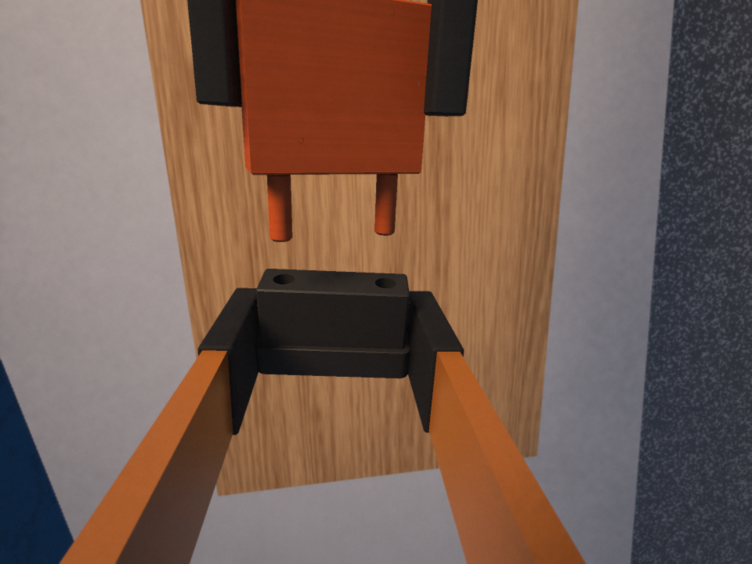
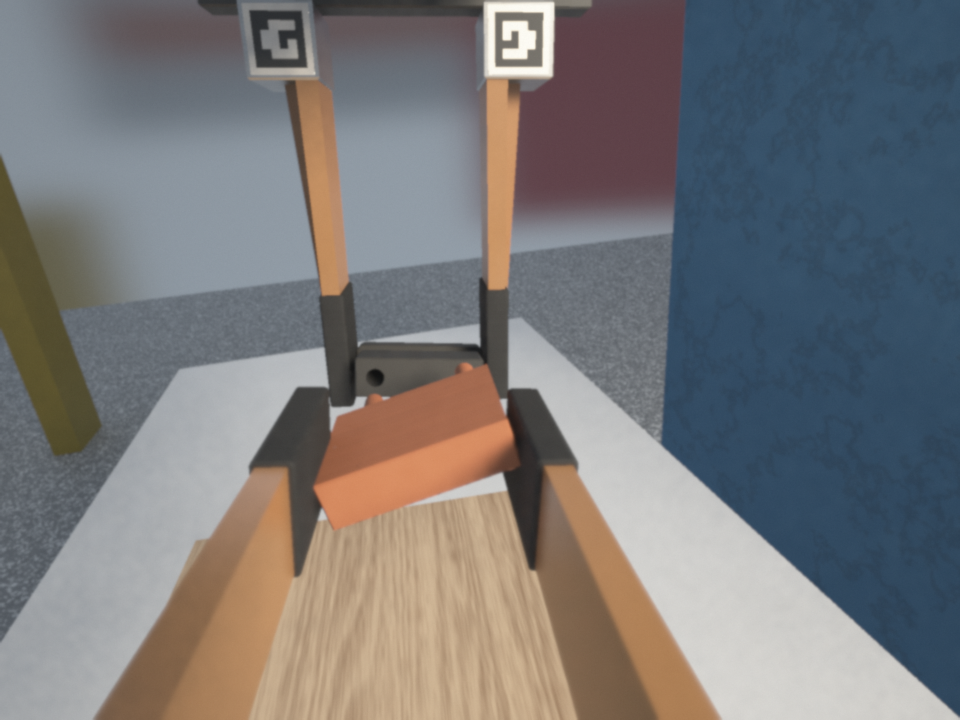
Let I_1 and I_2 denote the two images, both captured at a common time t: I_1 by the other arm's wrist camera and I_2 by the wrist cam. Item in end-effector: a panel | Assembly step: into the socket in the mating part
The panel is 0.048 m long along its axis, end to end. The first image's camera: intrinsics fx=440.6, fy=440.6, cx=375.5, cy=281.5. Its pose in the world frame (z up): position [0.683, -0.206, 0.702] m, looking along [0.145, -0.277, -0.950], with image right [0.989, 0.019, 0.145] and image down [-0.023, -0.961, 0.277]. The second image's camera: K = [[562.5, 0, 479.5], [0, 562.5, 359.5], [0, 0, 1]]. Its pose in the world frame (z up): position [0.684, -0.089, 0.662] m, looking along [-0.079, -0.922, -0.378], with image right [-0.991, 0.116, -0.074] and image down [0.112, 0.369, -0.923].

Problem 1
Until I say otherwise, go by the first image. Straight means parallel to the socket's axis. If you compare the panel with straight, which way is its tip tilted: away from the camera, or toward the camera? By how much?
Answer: Toward the camera, 8 degrees

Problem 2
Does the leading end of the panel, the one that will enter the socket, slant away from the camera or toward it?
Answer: toward

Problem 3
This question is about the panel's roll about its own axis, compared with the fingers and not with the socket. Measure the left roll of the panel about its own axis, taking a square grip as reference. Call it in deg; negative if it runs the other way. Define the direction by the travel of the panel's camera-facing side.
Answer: -21

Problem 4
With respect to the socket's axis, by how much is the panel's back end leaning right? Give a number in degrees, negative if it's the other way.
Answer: 0

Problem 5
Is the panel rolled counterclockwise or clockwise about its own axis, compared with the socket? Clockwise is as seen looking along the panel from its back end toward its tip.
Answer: counterclockwise

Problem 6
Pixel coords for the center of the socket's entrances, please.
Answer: (334, 281)

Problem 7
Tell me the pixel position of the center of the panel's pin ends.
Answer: (335, 236)

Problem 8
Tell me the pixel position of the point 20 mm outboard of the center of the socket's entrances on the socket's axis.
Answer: (335, 201)

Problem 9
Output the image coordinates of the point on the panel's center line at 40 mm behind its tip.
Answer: (336, 40)

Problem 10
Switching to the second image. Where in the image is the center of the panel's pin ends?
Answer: (419, 386)

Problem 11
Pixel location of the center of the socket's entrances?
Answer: (419, 378)

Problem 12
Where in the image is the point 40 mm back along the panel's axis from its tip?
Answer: (419, 457)

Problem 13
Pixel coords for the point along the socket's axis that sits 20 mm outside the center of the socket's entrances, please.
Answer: (418, 393)

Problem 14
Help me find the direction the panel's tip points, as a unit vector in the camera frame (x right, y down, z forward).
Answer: [-0.10, -0.30, 0.95]

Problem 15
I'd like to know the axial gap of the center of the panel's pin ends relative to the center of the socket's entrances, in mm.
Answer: 11.6 mm

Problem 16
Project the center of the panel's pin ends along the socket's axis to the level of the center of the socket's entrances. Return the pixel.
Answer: (419, 378)

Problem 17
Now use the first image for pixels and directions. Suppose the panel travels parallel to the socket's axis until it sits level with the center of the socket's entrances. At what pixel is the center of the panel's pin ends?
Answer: (334, 281)

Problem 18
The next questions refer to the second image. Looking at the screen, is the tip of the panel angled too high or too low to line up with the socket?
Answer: Too high

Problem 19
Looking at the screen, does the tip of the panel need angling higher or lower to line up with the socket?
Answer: Lower
